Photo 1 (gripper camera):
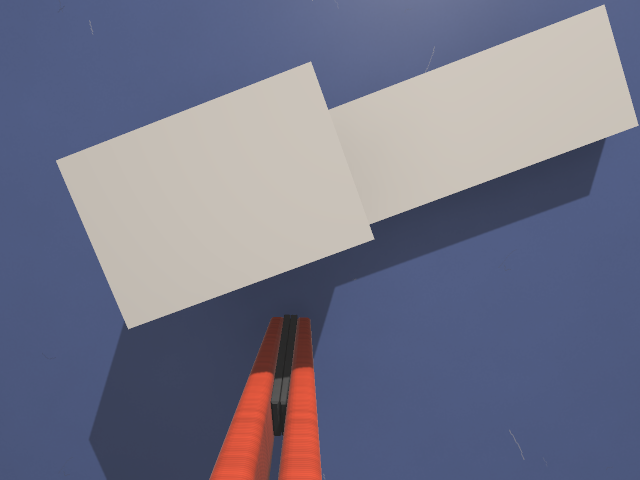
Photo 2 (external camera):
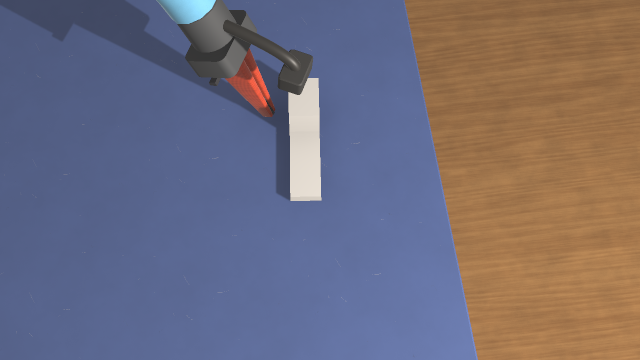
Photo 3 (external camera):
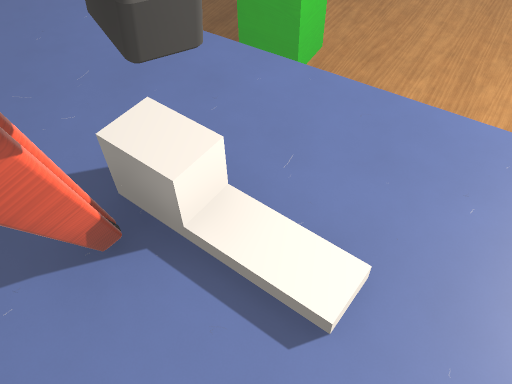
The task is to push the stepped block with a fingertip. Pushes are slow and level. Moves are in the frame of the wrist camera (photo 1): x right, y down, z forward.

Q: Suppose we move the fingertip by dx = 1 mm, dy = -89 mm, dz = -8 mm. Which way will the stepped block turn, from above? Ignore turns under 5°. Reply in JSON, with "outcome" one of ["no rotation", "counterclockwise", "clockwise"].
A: {"outcome": "clockwise"}
